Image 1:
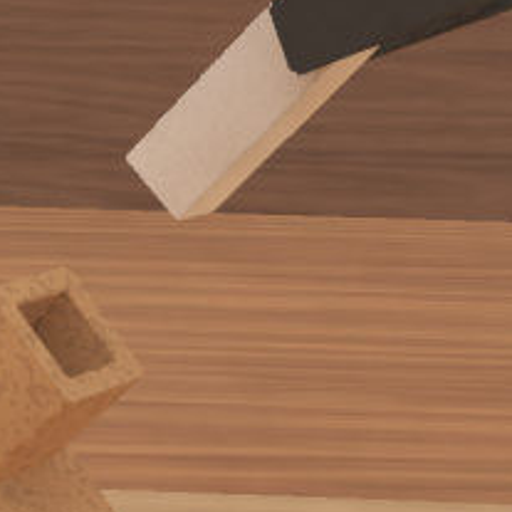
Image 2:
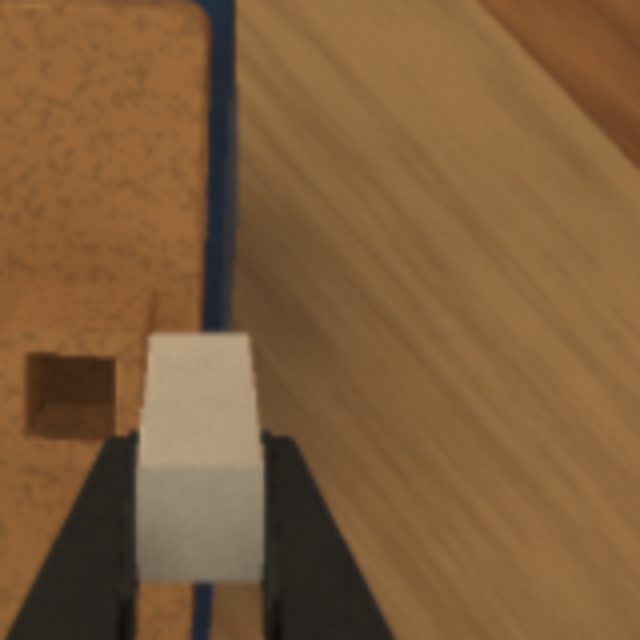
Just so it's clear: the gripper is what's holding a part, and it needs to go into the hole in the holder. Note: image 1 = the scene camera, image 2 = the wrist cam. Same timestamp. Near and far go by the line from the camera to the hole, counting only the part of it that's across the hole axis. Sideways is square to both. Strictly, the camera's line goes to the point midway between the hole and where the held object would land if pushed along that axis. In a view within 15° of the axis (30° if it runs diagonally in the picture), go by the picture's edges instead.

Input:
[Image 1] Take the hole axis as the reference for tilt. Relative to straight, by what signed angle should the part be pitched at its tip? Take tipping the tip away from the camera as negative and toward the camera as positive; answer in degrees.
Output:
-4°
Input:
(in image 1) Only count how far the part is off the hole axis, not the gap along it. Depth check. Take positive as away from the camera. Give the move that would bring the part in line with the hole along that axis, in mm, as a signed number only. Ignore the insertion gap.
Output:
-20.8
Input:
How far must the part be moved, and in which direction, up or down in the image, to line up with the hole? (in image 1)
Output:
4.9 mm down
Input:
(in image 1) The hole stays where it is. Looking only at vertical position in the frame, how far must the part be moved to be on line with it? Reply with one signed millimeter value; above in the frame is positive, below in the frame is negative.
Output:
-4.9 mm
